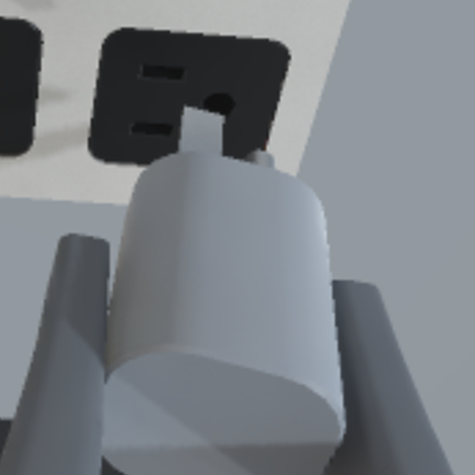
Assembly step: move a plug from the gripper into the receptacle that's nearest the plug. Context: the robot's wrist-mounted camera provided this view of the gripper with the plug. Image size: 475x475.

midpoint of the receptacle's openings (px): (186, 104)
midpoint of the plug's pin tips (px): (224, 150)
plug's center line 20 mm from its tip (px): (220, 241)
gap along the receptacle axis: 15.8 mm
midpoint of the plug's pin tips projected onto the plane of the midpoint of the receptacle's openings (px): (210, 91)

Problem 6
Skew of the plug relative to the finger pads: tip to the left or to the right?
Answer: right

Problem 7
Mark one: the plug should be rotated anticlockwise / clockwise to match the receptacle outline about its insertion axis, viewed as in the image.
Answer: anticlockwise

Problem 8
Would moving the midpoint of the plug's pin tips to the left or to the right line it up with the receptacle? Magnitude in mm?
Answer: 4.8 mm left

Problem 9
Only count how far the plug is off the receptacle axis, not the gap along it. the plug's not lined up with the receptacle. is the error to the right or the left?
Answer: to the right

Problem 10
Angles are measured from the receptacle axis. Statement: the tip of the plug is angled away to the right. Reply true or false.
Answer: true

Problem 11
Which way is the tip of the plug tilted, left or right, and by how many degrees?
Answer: Right, 10 degrees

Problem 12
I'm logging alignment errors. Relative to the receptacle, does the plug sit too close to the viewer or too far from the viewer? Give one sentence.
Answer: It sits too close to the viewer.

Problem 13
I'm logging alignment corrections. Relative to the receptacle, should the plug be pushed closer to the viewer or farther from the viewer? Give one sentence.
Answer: It should be pushed farther from the viewer.

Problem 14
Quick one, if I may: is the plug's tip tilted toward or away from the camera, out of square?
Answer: Away

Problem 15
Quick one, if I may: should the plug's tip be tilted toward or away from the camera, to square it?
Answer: Toward
